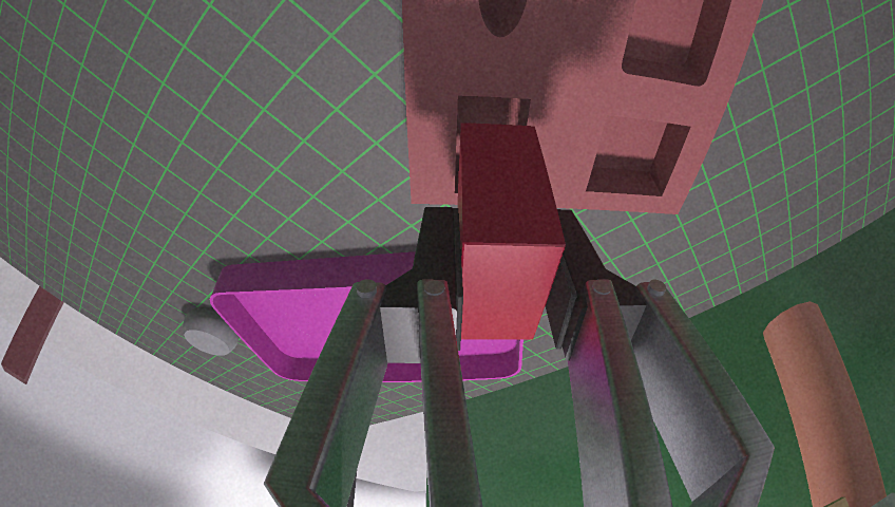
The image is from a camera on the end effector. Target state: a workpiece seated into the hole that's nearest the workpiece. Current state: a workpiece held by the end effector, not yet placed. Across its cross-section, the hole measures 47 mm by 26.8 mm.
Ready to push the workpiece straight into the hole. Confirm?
Yes. It's lined up and straight, so guide it straight in.

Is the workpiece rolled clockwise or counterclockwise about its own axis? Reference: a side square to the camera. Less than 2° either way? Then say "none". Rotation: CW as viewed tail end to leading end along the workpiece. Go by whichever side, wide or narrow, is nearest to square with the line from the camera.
Clockwise
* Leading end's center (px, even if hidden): (492, 176)
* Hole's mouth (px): (489, 149)
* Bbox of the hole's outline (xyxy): [454, 95, 530, 195]
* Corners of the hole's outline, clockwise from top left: (457, 95), (530, 99), (515, 195), (454, 193)
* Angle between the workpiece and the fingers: 12°
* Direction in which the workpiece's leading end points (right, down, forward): [0.02, -0.75, 0.66]
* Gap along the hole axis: 17.5 mm
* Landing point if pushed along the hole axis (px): (489, 149)
